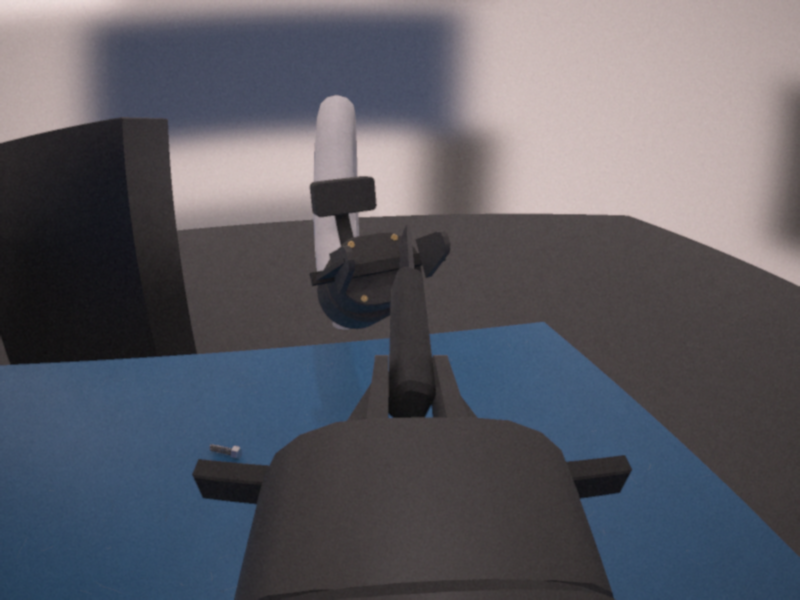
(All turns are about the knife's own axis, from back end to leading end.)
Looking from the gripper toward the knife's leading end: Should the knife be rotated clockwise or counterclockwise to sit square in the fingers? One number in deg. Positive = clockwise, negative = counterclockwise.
-17.6

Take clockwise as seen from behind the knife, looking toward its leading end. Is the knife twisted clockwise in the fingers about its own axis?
yes

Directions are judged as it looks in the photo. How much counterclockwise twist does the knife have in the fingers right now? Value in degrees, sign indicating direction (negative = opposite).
-17.6

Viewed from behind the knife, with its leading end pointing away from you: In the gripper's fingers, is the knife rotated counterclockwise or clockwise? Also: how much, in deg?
clockwise, 17.6°
